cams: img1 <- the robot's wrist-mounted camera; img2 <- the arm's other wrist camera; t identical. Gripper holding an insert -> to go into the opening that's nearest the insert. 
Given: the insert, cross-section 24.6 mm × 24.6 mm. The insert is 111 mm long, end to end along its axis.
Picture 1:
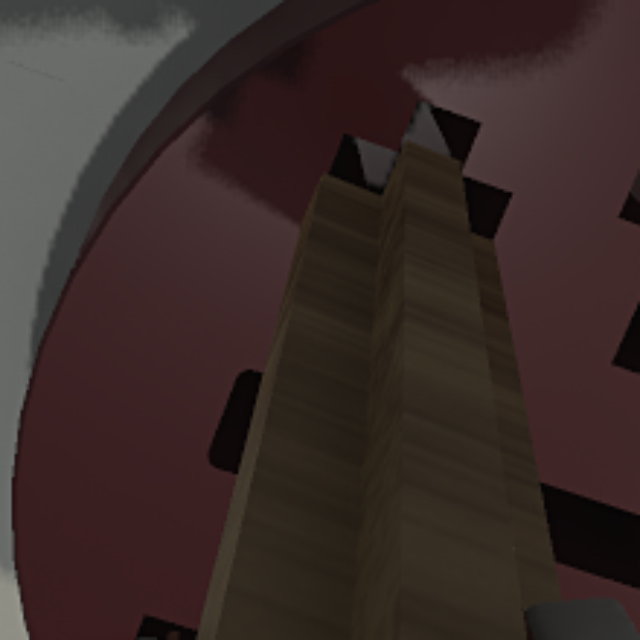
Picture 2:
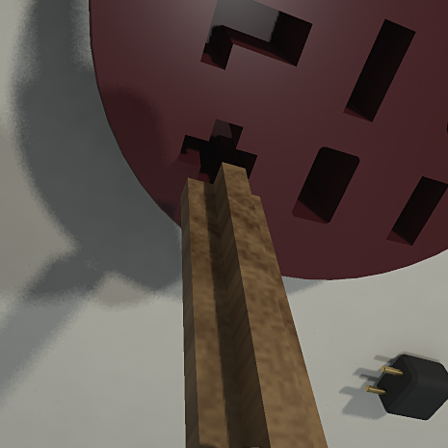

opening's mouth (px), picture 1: x=416, y=194
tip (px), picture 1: x=397, y=232
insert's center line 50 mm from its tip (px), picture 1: x=393, y=391
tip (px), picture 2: x=220, y=197
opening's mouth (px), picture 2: x=218, y=157
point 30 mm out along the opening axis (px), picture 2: x=225, y=196
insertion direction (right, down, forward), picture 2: [-0.15, -0.53, 0.84]
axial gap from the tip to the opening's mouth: 21.2 mm
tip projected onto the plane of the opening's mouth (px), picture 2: x=216, y=170
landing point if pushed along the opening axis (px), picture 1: x=385, y=188
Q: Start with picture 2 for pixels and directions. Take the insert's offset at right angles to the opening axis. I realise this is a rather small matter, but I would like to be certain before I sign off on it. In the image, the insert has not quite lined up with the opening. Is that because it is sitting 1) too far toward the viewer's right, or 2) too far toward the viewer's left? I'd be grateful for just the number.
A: 2
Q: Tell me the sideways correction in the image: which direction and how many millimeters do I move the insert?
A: Right, 1.4 mm
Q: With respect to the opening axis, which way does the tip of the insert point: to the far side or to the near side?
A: near side
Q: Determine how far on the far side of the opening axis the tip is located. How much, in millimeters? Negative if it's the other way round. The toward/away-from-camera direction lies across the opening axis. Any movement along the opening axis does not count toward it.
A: 4.6
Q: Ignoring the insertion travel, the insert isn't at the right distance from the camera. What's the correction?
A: Bring it closer to the camera.
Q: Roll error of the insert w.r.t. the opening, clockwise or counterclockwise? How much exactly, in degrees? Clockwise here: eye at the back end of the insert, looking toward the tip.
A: clockwise, 1°
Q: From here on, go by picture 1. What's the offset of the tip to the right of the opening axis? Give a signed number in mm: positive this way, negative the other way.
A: -4.2
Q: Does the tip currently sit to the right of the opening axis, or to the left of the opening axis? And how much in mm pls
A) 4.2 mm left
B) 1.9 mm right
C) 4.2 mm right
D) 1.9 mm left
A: A
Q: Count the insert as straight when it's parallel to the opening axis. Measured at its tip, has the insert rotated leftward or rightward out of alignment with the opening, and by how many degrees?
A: Rightward, 5°
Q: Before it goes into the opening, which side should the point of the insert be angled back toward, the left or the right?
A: It should be angled back toward the left.
